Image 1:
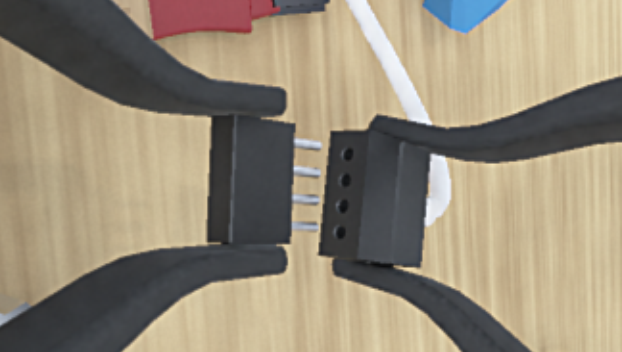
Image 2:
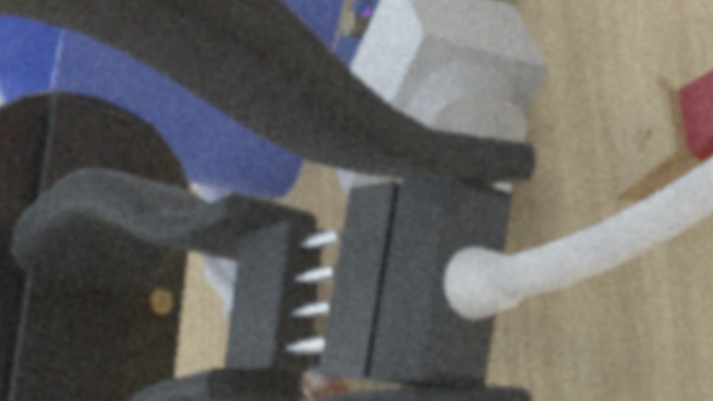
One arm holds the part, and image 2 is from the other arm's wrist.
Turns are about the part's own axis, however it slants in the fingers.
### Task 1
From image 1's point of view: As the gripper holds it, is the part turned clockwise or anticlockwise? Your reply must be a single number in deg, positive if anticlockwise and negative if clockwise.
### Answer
0

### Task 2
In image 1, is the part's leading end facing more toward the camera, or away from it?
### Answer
Away
